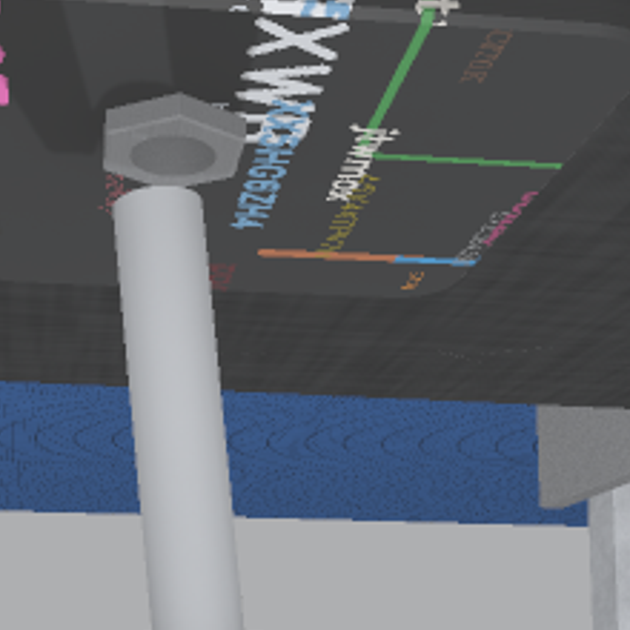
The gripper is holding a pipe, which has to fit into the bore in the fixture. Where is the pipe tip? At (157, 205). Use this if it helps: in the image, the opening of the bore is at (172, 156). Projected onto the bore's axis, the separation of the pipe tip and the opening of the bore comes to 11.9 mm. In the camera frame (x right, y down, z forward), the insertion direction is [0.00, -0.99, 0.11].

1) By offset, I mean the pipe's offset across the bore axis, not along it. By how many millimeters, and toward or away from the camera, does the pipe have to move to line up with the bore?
9 mm away from the camera.
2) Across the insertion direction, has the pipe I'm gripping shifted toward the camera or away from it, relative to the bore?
It has shifted toward the camera.
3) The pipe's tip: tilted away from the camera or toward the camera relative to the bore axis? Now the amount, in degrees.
1° toward
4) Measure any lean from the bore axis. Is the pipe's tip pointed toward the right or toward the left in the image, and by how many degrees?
Toward the left, 6°
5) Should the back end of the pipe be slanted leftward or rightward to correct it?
It should be slanted leftward.
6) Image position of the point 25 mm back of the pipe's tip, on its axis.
(173, 375)
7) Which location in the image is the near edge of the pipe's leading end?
(157, 186)
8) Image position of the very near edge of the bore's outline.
(173, 135)
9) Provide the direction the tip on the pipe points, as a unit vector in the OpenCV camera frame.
[-0.10, -0.99, 0.09]
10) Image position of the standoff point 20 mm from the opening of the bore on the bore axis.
(172, 283)
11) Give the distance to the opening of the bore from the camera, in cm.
19.0 cm
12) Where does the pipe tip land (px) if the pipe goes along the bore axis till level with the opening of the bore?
(157, 126)
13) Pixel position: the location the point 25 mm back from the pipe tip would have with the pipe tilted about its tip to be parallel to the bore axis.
(156, 375)
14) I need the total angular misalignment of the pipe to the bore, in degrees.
6
